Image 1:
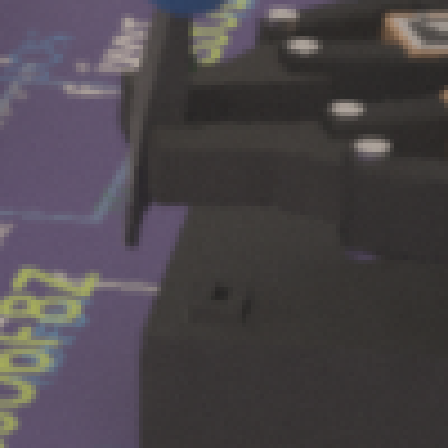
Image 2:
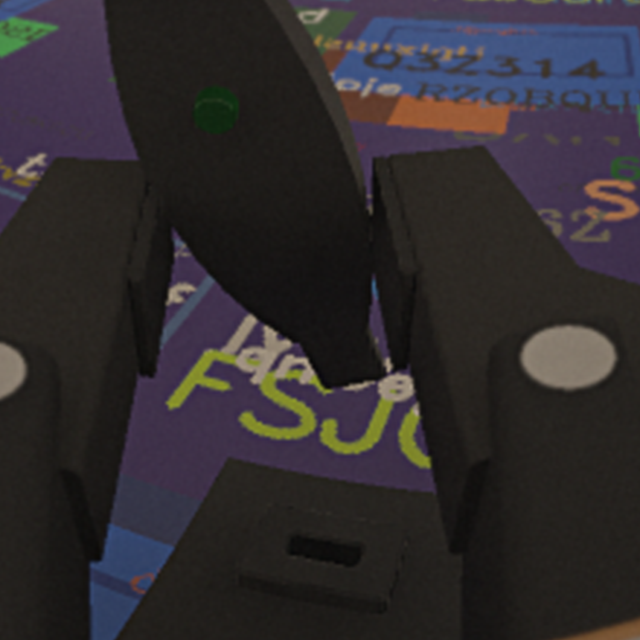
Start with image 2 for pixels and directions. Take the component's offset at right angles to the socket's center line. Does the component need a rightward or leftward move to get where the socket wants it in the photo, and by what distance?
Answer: Leftward, 1 mm
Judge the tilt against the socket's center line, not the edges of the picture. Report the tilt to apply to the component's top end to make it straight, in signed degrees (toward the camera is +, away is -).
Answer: -8°
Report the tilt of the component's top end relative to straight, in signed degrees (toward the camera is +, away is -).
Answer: +8°
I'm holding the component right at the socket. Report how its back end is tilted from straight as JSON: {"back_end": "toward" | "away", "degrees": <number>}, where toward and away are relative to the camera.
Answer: {"back_end": "toward", "degrees": 8}
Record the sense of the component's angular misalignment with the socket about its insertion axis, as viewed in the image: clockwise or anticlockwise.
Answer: anticlockwise
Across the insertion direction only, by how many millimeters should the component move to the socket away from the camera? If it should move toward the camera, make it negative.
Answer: -14 mm
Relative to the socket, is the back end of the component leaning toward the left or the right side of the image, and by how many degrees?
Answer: Toward the left side, 17 degrees
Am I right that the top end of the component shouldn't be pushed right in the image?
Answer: No
